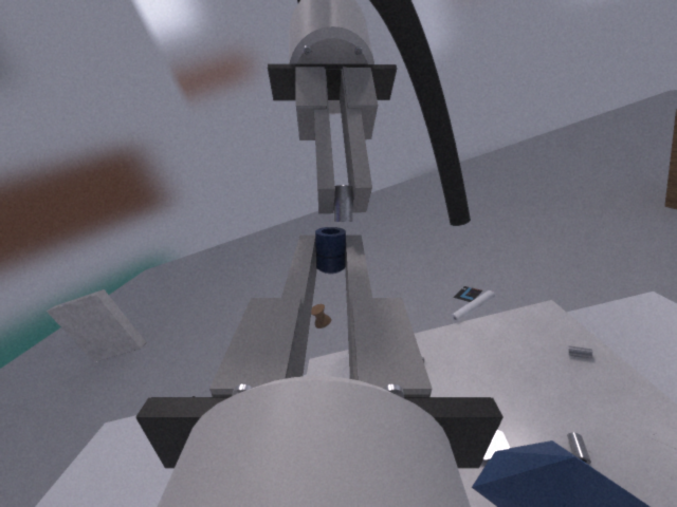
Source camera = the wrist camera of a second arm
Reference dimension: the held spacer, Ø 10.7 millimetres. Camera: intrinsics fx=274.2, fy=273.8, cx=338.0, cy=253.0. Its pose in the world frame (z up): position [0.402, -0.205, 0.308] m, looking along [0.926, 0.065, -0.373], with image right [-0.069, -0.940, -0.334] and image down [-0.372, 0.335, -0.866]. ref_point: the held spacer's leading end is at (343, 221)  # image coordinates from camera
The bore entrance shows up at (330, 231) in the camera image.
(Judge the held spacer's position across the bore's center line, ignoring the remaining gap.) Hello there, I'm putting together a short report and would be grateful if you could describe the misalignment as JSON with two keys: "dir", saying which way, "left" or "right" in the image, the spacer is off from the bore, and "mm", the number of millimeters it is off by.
{"dir": "right", "mm": 7.4}
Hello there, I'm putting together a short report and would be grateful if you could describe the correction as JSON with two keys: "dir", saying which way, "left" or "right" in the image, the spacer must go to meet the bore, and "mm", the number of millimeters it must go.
{"dir": "left", "mm": 7.4}
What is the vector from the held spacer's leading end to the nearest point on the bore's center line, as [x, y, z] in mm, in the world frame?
[-1.3, 7.1, 2.5]
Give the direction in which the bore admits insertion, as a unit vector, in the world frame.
[0.01, 0.33, -0.94]
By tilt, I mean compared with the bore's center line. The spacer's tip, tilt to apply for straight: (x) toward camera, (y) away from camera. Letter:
y
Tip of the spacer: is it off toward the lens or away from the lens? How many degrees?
Toward the lens, 16°
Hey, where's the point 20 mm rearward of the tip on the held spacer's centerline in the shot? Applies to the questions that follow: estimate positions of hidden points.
(343, 186)
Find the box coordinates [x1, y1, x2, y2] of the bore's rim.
[321, 228, 339, 234]
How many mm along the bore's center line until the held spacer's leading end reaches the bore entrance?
5.4 mm
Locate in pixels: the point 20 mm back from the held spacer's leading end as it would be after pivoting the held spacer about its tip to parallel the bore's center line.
(343, 186)
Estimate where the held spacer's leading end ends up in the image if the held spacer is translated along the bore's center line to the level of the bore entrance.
(343, 230)
